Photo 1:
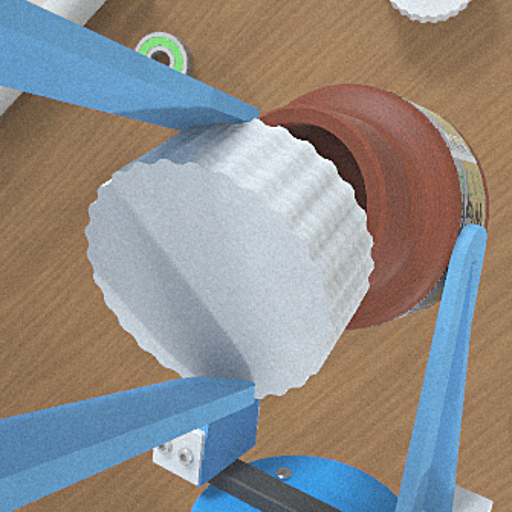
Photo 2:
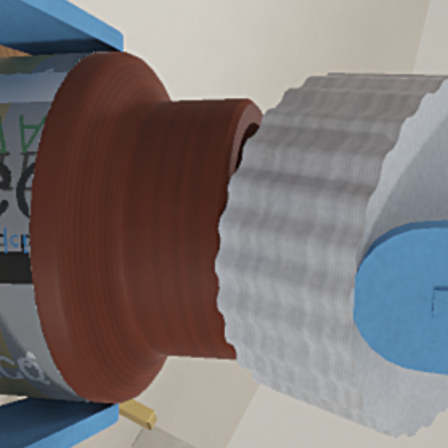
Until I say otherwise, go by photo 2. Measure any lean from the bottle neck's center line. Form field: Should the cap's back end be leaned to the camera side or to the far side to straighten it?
The back end should be leaned 27° to the far side.
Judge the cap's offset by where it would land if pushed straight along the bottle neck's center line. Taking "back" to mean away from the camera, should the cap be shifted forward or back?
back
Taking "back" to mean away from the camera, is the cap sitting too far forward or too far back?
too far forward
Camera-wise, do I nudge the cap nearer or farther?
farther
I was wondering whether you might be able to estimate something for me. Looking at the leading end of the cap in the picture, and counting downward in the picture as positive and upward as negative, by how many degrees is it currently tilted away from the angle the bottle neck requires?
-9°
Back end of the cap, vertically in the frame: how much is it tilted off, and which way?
9°, down
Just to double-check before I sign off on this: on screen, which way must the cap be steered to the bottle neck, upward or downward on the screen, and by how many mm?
Upward, 0.8 mm
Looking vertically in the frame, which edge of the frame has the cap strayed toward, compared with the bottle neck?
The bottom edge
